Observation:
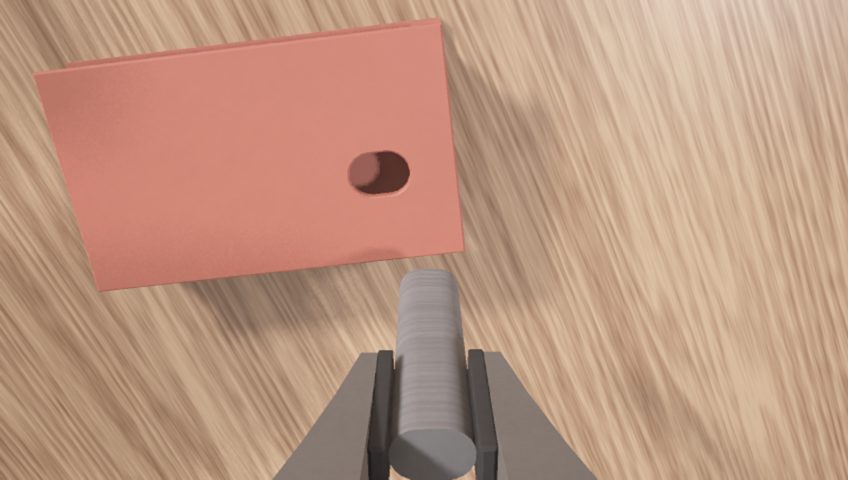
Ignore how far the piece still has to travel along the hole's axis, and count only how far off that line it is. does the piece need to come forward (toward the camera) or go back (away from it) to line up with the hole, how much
forward, 16.0 mm

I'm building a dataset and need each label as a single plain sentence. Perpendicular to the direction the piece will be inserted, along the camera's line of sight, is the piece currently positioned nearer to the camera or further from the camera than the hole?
It is positioned further from the camera.

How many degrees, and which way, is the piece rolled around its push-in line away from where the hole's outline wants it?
6.2° clockwise.

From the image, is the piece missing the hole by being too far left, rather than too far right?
No

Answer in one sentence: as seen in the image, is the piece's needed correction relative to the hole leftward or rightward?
Its needed correction is leftward.
